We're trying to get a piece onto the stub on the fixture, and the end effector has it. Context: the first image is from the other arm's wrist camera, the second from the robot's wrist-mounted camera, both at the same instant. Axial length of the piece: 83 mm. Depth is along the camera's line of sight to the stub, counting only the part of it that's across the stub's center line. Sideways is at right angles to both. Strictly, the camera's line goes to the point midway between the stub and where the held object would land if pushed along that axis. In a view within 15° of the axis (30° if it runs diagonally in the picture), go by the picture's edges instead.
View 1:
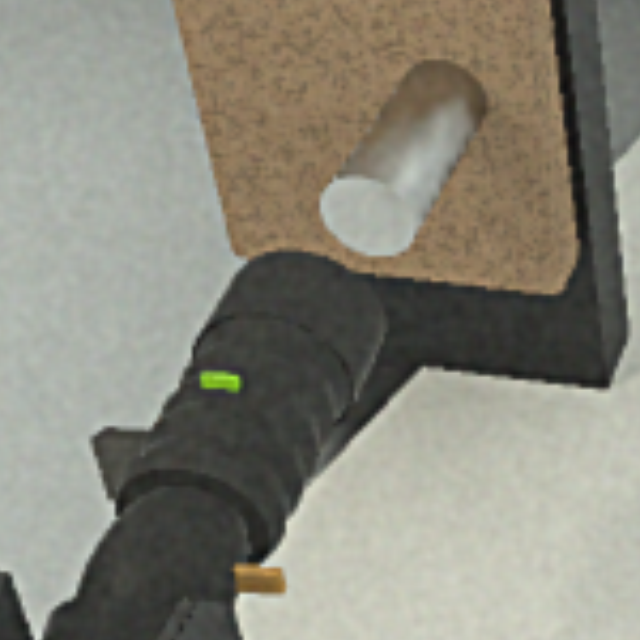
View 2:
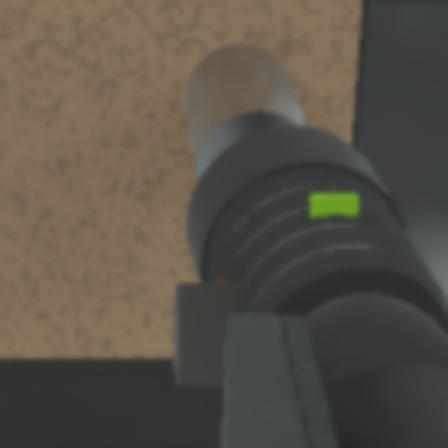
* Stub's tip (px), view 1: (367, 217)
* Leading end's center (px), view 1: (308, 310)
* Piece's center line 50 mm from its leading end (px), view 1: (144, 616)
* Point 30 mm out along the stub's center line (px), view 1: (277, 358)
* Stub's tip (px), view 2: (256, 170)
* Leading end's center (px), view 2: (283, 220)
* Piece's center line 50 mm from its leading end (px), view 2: (384, 426)
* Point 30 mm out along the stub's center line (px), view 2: (279, 261)
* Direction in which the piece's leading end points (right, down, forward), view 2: [-0.08, -0.49, 0.87]
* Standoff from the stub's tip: 22.2 mm
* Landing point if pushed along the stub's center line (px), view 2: (266, 156)
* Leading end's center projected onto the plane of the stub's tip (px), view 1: (373, 209)
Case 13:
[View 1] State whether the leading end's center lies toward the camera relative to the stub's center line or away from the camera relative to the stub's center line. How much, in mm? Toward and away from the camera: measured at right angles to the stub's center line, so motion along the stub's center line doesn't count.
Toward, 2.1 mm
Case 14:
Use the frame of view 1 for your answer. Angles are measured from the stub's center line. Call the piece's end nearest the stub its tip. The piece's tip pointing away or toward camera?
away
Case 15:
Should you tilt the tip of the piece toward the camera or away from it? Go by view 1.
toward
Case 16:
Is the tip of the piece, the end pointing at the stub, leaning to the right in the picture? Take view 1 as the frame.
No
